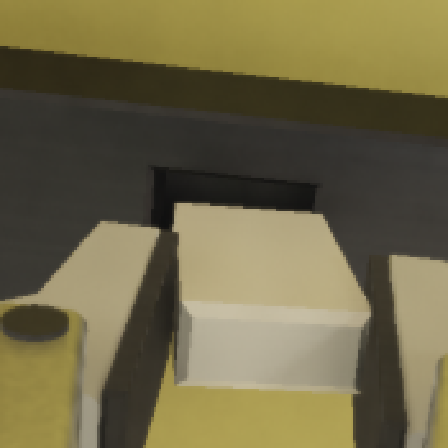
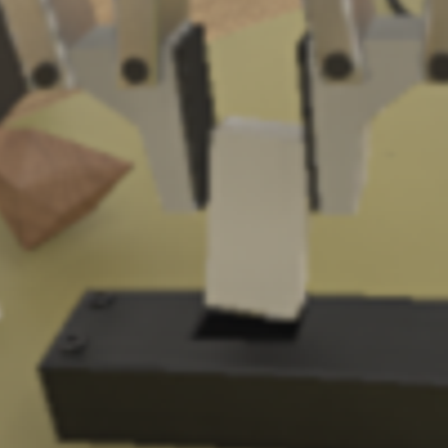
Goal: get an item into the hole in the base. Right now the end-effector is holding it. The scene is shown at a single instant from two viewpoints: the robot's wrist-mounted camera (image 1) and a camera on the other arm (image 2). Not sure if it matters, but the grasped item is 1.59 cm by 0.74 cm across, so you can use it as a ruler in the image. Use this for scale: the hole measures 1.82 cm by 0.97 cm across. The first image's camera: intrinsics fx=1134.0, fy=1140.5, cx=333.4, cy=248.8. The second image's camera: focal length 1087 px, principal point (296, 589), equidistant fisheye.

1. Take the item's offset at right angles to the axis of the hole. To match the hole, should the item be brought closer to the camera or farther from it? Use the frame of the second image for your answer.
Farther

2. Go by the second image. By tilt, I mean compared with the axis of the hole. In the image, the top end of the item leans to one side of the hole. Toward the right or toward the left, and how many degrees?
Toward the right, 9°

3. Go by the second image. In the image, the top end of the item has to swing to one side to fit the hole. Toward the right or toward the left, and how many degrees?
Toward the left, 9°

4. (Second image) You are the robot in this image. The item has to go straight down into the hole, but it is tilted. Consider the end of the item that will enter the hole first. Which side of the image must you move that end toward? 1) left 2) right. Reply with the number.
2

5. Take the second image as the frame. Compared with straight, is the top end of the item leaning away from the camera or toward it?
Away

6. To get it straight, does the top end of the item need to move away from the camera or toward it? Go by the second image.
Toward

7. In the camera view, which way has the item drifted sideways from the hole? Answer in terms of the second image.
To the right
